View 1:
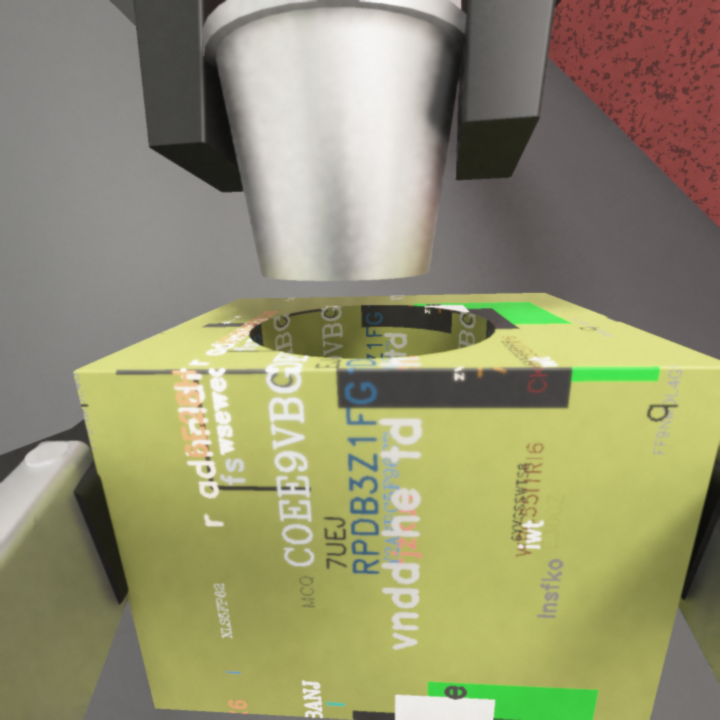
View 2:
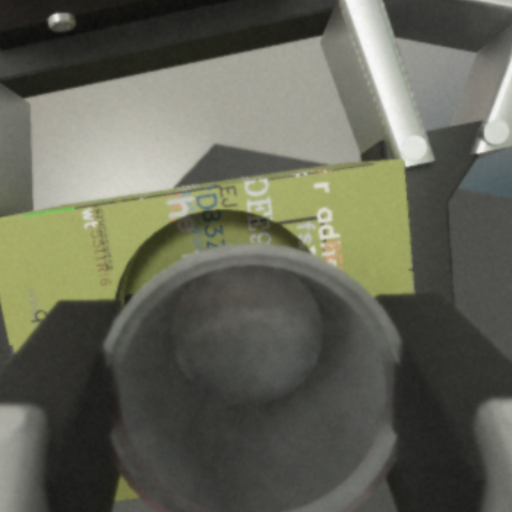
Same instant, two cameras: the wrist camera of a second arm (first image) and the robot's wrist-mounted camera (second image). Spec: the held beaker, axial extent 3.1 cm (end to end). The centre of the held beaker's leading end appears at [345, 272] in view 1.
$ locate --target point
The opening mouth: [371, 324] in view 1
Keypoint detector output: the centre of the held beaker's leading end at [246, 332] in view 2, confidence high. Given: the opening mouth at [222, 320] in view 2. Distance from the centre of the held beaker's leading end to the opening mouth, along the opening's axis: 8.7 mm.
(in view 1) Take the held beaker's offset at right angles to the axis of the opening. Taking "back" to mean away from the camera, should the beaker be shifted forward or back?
forward
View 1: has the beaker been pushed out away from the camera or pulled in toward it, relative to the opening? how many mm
pushed out away from the camera, 1 mm
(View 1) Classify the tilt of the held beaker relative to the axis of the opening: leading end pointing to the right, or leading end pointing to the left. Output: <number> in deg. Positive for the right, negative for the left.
-1
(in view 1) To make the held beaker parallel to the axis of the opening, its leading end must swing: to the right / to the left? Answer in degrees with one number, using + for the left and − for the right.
-1
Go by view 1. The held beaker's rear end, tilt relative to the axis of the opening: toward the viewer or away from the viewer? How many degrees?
0°
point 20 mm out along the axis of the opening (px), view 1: [368, 196]
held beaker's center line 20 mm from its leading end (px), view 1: [342, 135]
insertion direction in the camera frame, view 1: [0.03, 0.96, 0.29]
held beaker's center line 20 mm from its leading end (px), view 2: [249, 372]
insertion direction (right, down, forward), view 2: [0.04, -0.20, 0.98]
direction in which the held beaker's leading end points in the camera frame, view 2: [0.05, -0.20, 0.98]
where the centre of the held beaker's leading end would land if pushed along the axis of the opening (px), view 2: [244, 320]
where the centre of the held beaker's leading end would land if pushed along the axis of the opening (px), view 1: [347, 324]
